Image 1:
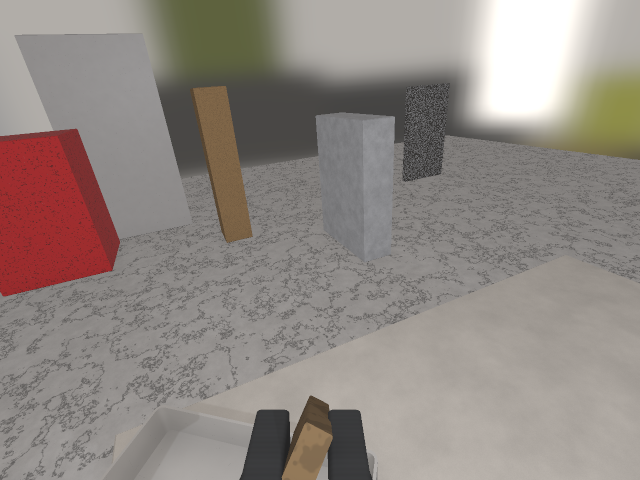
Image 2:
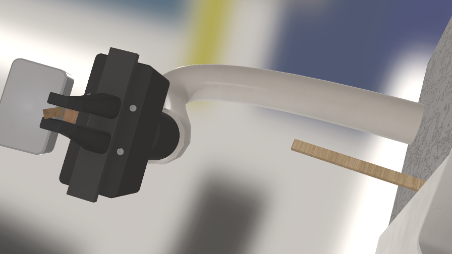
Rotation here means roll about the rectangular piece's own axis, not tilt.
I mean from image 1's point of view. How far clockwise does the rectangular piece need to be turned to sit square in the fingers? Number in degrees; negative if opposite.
-25.1
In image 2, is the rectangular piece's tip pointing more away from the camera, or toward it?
toward
